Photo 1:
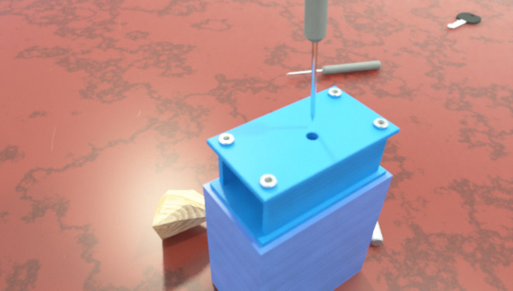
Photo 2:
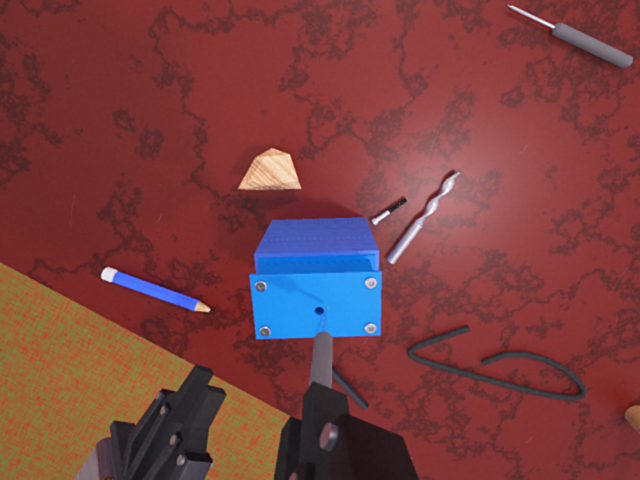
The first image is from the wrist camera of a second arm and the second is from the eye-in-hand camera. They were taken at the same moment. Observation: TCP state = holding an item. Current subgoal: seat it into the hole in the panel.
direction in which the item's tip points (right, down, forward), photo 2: [0.02, -0.22, 0.97]
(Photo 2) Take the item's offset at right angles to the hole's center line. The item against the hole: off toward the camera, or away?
toward the camera
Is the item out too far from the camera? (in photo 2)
No
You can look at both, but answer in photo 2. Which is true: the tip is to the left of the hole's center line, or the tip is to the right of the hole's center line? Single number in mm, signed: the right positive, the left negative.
3.5
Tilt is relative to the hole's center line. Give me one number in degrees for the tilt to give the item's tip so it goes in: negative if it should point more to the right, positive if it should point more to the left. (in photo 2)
+2°
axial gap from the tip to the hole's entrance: 2.5 mm
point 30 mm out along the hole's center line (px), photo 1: (321,67)
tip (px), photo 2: (326,305)
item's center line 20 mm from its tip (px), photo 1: (313,76)
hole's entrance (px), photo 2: (319,311)
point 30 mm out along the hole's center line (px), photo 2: (318,344)
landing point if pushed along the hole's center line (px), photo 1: (311,126)
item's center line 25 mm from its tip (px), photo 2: (324,328)
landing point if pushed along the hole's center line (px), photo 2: (326,303)
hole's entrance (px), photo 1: (312,136)
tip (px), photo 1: (312,121)
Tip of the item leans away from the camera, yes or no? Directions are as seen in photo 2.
Yes
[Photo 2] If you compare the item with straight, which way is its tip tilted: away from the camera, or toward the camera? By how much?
Away from the camera, 5 degrees
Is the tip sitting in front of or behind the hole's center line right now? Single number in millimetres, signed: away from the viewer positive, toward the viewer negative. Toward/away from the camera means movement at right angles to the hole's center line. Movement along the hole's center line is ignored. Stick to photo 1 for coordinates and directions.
5.8
